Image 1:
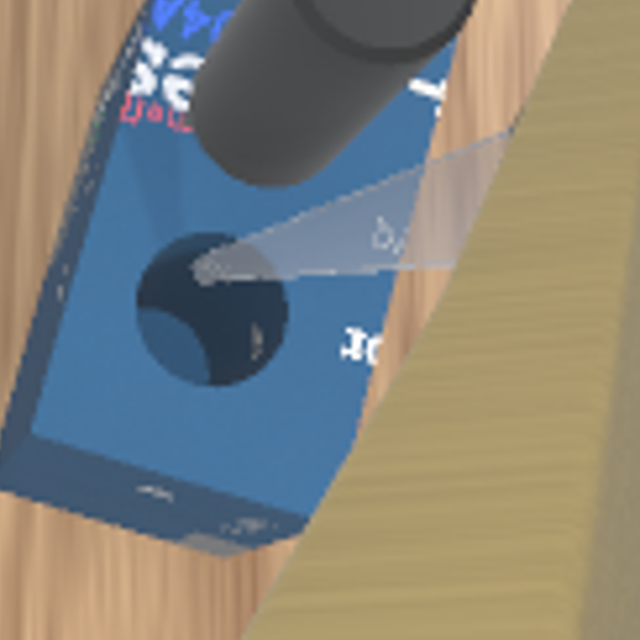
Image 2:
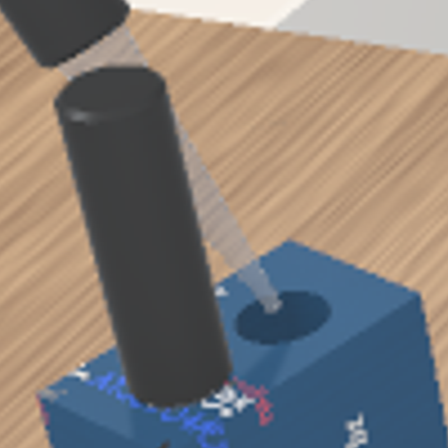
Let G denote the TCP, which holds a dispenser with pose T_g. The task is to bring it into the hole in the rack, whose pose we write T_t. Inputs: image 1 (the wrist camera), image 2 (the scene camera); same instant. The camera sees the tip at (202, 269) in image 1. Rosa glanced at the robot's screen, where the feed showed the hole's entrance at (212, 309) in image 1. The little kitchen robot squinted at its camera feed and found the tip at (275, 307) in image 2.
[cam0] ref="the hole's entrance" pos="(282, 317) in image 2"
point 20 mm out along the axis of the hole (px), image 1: (250, 273)
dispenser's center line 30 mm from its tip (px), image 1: (424, 217)
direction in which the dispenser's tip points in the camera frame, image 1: [-0.79, 0.22, 0.58]
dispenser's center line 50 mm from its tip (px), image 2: (73, 20)
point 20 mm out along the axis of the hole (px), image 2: (256, 200)
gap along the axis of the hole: 3.8 mm
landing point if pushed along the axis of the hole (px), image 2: (280, 329)
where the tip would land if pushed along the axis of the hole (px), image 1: (195, 276)
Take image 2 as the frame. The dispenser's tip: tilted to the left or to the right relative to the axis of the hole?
right
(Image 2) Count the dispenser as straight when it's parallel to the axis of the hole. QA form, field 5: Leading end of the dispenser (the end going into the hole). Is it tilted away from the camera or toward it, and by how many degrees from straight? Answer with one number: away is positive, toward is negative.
-18°
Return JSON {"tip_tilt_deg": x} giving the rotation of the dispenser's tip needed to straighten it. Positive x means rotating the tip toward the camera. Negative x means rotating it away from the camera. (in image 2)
{"tip_tilt_deg": -18}
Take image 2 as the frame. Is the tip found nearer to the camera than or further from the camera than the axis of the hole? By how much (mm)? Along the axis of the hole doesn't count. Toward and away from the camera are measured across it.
nearer, 3.3 mm
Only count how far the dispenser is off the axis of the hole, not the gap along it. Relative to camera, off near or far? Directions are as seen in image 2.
Near
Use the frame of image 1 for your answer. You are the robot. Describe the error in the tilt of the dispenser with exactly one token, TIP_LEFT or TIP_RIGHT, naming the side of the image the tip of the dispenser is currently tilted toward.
TIP_LEFT
